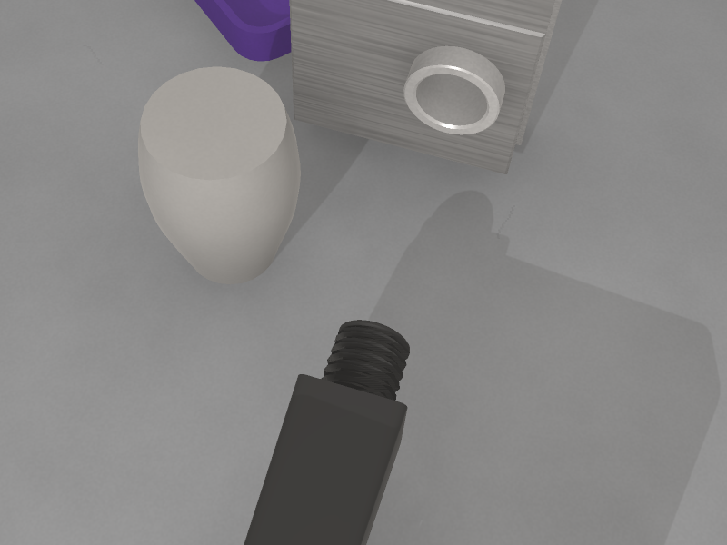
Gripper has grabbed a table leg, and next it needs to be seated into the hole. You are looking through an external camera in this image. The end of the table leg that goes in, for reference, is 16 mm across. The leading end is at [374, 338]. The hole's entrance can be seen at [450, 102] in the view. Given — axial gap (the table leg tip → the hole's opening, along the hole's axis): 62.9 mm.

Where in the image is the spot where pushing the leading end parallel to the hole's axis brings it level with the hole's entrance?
[448, 115]
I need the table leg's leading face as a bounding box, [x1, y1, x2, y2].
[341, 320, 408, 356]
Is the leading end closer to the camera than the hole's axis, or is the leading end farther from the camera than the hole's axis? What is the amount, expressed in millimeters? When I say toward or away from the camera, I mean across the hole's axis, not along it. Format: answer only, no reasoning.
Farther, 4.7 mm
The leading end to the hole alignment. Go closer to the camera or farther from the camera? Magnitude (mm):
Closer, 4.7 mm
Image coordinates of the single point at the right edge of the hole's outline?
[485, 113]
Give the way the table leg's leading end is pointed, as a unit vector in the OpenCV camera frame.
[0.29, -0.82, 0.50]
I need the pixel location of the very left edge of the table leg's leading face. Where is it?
[341, 327]
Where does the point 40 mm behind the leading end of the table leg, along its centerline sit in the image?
[314, 520]
